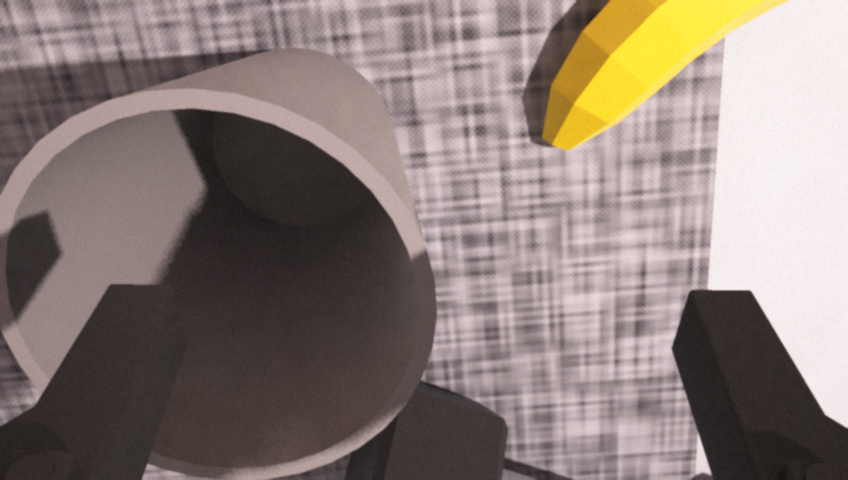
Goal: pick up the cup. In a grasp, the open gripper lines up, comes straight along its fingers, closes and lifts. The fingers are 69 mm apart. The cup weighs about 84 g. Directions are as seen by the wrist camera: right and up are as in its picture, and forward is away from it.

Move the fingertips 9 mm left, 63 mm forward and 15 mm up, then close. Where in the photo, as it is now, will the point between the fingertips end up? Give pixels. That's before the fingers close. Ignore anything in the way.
(387, 219)

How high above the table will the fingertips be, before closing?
79 mm

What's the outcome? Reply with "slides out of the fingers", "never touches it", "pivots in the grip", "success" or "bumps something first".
success
